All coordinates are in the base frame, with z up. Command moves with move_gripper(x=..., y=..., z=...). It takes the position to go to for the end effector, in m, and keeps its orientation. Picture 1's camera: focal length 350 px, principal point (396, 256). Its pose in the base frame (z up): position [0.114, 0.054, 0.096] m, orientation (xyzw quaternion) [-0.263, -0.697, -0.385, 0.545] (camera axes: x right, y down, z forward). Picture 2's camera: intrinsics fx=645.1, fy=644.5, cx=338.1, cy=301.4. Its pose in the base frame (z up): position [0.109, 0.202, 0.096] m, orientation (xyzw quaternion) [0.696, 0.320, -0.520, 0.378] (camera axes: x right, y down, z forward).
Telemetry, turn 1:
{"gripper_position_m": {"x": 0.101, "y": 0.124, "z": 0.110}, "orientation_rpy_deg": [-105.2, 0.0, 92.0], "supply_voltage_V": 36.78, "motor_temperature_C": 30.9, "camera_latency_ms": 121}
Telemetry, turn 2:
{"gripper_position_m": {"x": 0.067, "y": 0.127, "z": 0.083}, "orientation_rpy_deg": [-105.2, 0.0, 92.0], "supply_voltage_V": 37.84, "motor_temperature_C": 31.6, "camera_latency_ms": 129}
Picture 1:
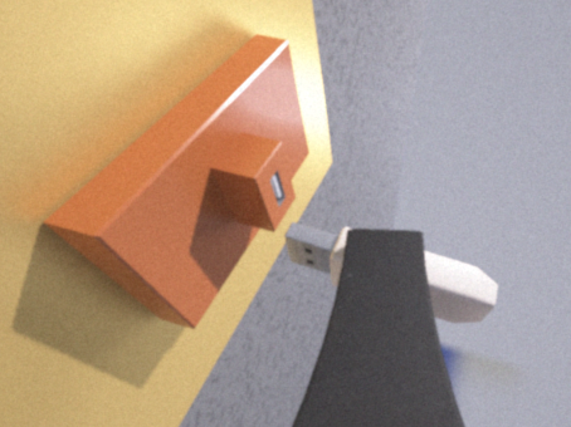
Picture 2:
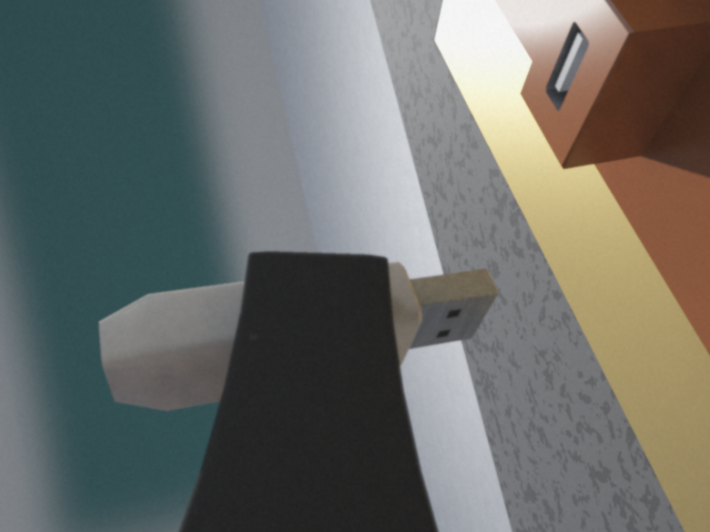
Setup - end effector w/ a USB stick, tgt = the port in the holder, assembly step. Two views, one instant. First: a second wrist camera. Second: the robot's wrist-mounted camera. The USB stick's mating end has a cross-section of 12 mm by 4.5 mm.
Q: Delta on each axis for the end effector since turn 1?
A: {"x": -0.034, "y": 0.003, "z": -0.027}
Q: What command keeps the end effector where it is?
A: move_gripper(x=0.067, y=0.127, z=0.083)
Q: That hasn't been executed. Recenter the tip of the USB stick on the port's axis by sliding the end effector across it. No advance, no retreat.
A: move_gripper(x=0.039, y=0.142, z=0.083)
